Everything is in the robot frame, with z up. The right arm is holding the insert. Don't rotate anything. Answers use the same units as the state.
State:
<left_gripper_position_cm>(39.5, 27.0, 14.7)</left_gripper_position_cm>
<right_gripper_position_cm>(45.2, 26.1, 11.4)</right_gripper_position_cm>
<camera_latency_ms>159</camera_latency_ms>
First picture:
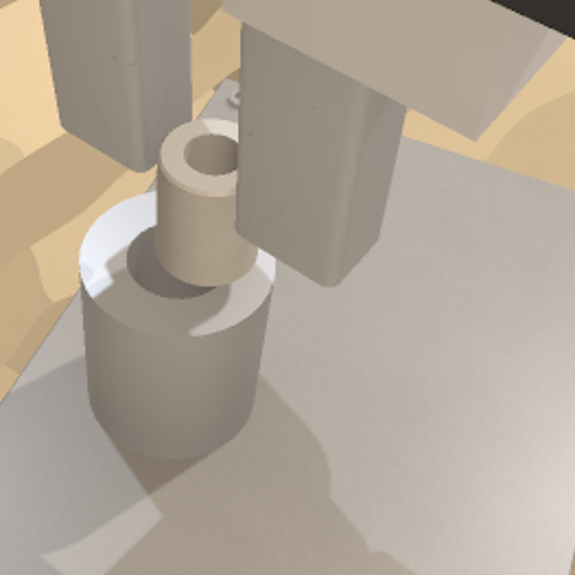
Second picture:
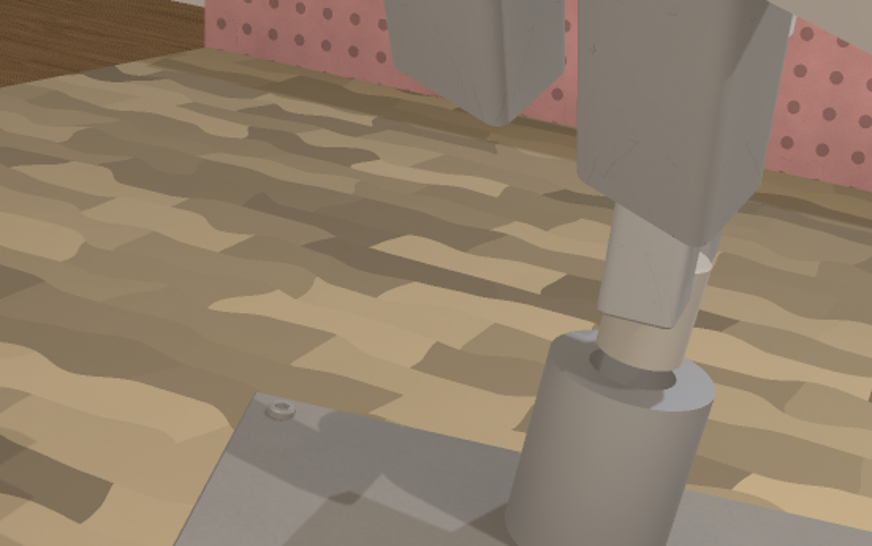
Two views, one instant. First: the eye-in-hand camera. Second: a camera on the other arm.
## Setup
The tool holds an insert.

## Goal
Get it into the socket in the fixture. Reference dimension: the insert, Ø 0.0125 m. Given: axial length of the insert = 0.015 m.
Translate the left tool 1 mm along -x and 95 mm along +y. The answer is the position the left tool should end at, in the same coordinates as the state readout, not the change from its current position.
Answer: (39.4, 36.5, 14.7)
